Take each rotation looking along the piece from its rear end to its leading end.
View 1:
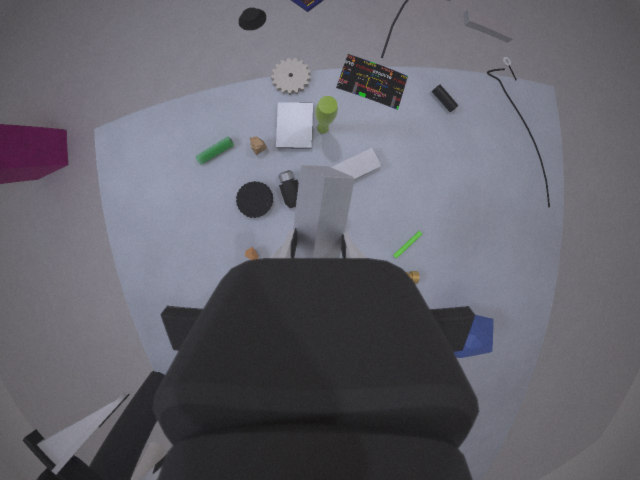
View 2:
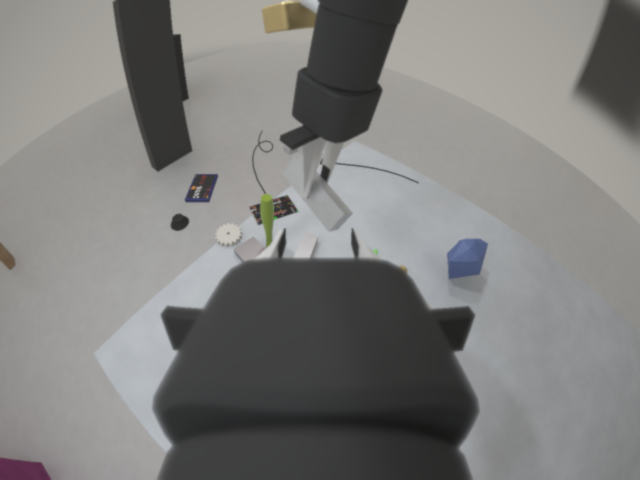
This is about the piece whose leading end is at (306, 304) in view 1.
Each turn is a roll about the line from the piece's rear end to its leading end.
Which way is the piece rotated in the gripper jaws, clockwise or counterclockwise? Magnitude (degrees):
30° counterclockwise
